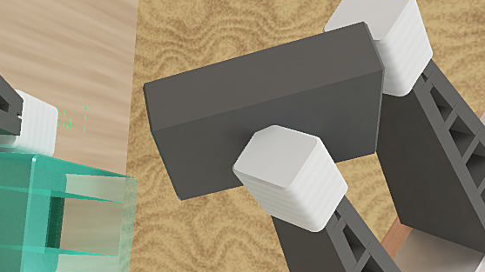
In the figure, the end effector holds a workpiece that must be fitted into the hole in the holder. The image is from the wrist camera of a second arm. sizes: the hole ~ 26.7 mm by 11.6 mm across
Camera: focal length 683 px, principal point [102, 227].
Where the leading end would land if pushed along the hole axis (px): [106, 144]
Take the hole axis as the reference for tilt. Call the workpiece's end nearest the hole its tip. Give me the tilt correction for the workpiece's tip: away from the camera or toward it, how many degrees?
Away from the camera, 20°
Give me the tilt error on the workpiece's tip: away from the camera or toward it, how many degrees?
Toward the camera, 20°
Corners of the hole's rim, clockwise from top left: [51, 189], [123, 202], [117, 256], [44, 253]
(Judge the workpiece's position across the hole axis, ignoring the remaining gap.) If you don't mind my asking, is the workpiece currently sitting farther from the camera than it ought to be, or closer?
farther
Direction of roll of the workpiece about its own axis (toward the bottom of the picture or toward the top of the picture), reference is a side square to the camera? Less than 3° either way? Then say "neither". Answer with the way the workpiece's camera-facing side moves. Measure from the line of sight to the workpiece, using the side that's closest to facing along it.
Up
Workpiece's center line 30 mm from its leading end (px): [319, 105]
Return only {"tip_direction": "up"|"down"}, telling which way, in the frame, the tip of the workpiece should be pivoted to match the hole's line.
{"tip_direction": "up"}
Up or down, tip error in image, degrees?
Down 18°
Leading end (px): [161, 146]
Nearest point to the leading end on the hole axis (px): [142, 231]
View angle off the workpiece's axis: 85°
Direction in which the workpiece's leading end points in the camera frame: [-0.95, 0.23, 0.20]
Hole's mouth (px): [87, 225]
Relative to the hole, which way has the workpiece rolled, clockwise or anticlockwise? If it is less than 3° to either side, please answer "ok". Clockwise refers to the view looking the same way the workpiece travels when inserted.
Clockwise
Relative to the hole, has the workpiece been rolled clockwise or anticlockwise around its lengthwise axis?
Clockwise
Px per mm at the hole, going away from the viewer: 2.8
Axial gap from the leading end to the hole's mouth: 12 mm
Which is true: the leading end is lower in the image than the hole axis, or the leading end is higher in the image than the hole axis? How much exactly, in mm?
Higher, 17 mm
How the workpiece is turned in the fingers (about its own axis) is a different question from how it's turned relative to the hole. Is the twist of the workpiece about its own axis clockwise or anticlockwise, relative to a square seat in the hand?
Clockwise
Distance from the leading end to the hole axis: 17 mm
